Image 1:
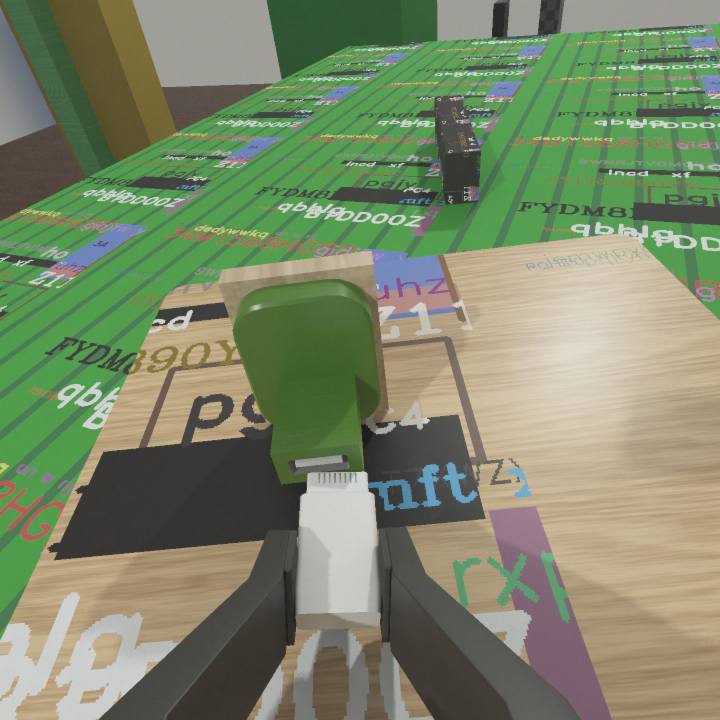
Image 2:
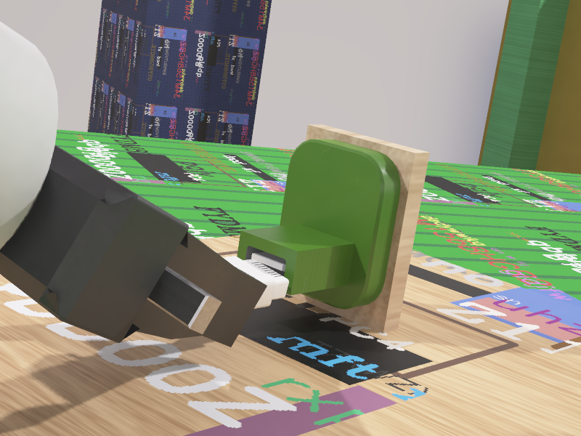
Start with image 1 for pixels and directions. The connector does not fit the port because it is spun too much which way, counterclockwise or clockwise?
clockwise
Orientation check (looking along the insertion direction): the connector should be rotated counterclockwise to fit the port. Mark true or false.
True
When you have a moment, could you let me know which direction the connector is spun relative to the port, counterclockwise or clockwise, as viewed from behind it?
Clockwise
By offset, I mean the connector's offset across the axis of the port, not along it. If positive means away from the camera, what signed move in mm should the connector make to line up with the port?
-2.8 mm
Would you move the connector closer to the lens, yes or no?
Yes
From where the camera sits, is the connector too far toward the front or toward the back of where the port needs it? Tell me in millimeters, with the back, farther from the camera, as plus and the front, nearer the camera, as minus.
+2.8 mm
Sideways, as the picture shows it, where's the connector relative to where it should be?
Too far right
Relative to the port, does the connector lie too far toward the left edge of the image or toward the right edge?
It lies too far toward the right edge.
